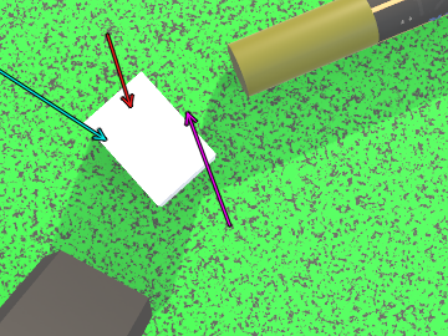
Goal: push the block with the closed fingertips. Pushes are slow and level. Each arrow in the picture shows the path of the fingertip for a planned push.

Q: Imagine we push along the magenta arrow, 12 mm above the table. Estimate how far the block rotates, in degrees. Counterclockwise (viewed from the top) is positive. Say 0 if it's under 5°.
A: 57
